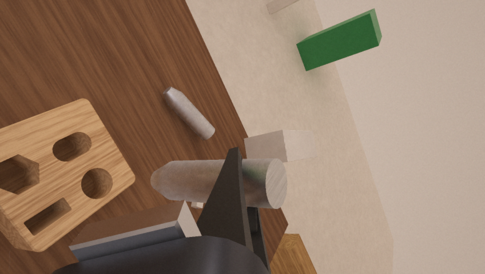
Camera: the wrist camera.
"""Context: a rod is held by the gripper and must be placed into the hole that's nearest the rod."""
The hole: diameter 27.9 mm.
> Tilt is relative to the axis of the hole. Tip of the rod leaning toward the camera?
Yes
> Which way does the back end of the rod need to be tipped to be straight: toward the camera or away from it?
The back end needs to be tipped toward the camera.
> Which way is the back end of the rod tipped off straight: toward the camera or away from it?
The back end is tipped away from the camera.
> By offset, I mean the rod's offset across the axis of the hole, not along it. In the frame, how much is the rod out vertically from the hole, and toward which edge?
5.2 mm, toward the bottom edge
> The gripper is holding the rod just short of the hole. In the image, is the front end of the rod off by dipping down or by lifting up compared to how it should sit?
up
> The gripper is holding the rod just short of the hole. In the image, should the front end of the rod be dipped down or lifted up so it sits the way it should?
down
